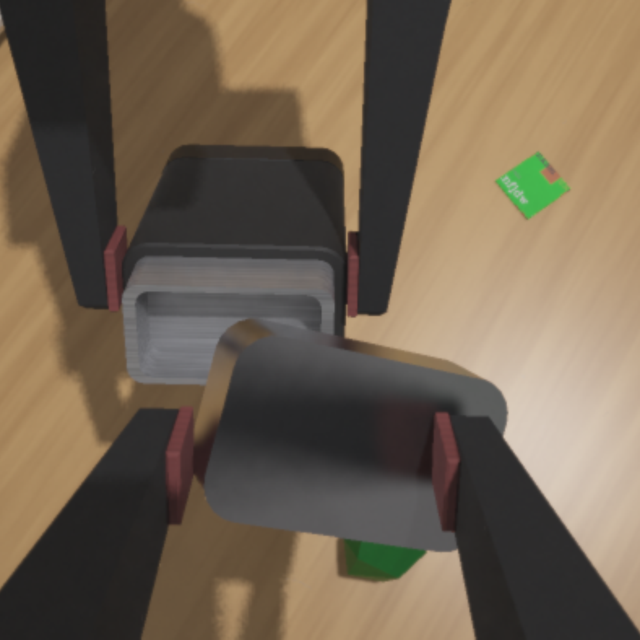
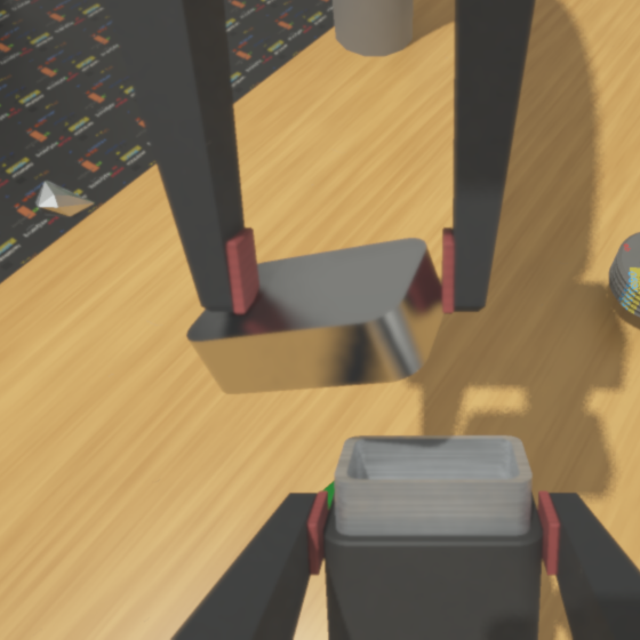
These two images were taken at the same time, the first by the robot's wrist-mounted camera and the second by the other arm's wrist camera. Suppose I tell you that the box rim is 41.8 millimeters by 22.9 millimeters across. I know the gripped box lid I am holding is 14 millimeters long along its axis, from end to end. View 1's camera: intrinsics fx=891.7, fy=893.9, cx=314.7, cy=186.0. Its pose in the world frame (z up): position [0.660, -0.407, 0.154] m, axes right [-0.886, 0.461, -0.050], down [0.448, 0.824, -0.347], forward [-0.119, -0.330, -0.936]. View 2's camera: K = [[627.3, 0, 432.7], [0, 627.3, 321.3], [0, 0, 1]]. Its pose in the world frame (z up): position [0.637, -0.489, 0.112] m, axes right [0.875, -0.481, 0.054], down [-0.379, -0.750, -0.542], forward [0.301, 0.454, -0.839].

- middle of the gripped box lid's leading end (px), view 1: (335, 420)
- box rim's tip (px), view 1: (228, 337)
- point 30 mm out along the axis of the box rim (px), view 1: (210, 434)
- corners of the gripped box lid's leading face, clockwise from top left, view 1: (224, 310), (475, 365), (436, 521), (180, 481)
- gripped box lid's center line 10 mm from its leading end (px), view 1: (354, 439)
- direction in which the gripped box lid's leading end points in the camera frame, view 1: [-0.29, -0.05, 0.95]
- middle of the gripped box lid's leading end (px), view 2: (333, 343)
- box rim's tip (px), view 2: (433, 457)
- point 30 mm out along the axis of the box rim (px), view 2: (433, 327)
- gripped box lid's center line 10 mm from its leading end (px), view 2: (314, 305)
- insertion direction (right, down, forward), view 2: [0.00, 0.97, 0.24]
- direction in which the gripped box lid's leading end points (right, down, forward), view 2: [0.30, 0.79, 0.54]
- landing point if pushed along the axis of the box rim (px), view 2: (338, 458)
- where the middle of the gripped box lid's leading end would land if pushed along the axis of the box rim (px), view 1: (334, 336)
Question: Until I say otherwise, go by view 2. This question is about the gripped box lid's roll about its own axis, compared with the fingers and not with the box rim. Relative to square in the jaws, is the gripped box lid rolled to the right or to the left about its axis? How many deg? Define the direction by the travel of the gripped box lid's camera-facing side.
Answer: 14° left
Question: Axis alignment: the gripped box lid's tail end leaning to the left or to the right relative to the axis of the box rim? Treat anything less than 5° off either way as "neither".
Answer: left
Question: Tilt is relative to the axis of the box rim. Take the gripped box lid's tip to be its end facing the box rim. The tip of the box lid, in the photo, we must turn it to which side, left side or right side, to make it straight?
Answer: left
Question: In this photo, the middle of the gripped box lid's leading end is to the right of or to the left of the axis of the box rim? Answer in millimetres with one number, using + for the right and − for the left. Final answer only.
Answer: -21.0
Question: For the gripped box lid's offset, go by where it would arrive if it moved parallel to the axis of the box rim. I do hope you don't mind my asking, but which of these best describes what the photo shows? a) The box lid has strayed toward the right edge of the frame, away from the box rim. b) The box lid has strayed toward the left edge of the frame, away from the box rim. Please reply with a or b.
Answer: b
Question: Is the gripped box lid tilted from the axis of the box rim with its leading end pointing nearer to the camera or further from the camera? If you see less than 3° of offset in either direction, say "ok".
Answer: further
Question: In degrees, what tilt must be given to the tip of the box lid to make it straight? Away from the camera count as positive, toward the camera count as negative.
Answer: -19°
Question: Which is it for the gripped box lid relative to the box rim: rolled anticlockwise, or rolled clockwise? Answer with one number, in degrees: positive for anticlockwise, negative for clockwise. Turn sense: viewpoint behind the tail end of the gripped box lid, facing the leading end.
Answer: -17
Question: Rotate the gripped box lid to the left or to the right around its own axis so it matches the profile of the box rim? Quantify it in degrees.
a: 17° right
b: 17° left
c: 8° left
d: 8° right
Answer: a
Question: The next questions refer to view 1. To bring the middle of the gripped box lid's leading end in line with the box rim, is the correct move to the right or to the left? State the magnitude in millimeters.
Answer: 20.9 mm left
